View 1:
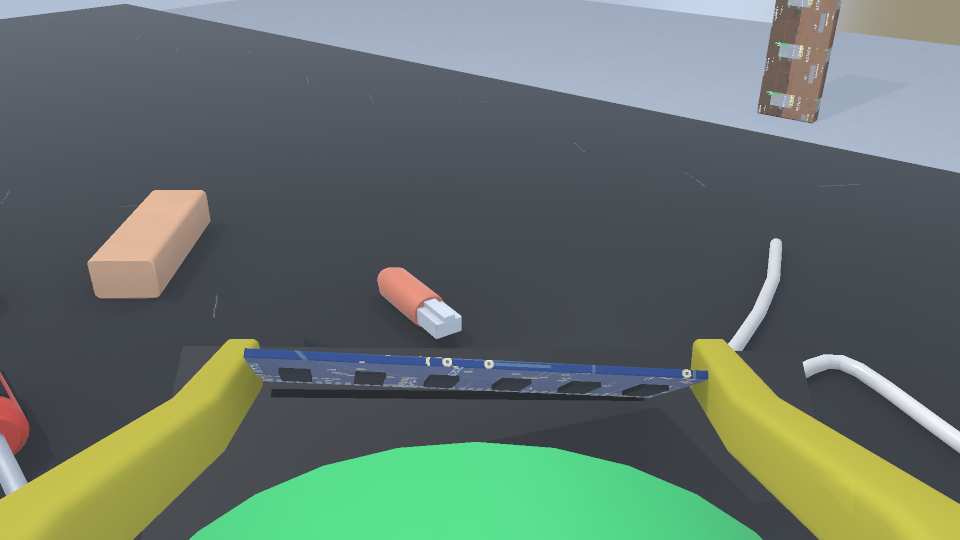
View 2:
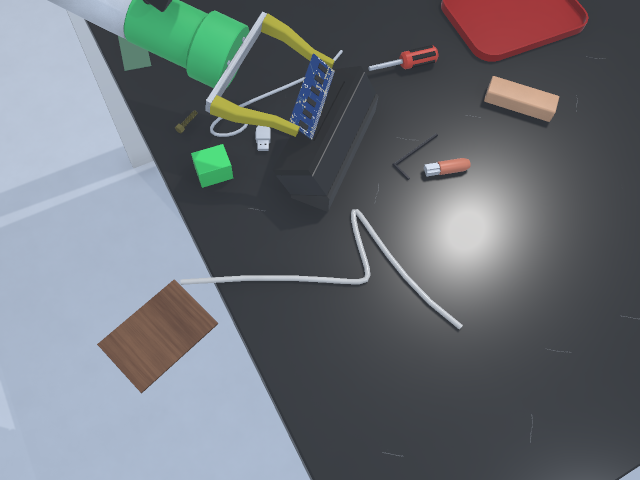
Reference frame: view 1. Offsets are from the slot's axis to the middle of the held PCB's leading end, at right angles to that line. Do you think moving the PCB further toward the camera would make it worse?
Yes

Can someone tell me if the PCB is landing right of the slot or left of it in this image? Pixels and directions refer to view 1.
It's landing right of it.

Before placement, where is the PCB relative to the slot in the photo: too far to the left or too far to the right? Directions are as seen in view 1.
It's too far to the right.

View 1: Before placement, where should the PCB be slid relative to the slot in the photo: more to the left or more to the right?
It should be slid more to the left.

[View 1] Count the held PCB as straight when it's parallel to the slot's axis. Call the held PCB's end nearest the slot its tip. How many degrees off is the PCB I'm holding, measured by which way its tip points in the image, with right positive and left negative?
-9°

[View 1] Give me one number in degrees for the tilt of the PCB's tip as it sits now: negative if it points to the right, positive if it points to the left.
+9°

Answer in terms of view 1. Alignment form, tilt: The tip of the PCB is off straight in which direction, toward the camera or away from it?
The tip is off straight by 16° away from the camera.

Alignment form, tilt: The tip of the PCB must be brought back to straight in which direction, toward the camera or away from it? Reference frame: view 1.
The tip must be brought back 16° toward the camera.
